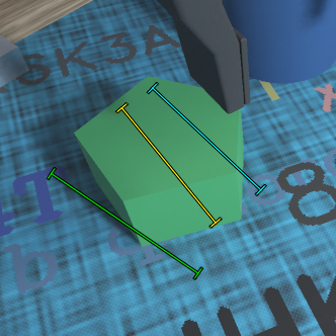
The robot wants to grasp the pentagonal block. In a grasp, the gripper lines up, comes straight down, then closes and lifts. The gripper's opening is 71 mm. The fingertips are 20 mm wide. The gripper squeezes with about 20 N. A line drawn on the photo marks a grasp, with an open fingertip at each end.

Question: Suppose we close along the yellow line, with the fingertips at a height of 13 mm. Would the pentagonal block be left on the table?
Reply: No
